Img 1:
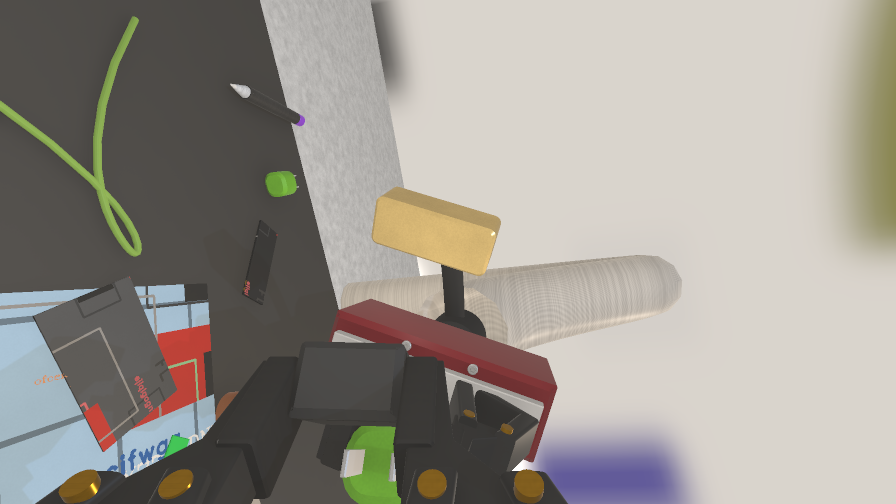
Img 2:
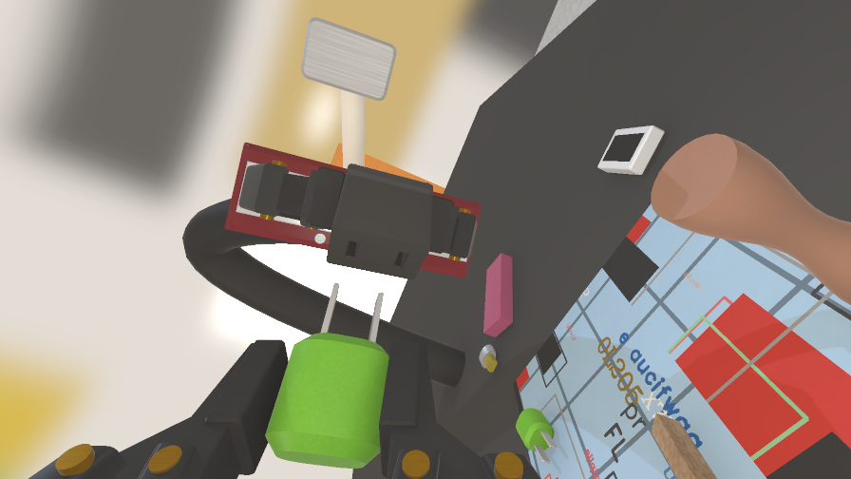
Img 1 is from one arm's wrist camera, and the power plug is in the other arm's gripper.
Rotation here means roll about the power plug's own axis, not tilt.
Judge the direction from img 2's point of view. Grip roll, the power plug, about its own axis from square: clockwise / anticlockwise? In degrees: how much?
15° clockwise
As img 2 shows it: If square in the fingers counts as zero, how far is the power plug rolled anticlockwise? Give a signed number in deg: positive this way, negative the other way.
-15
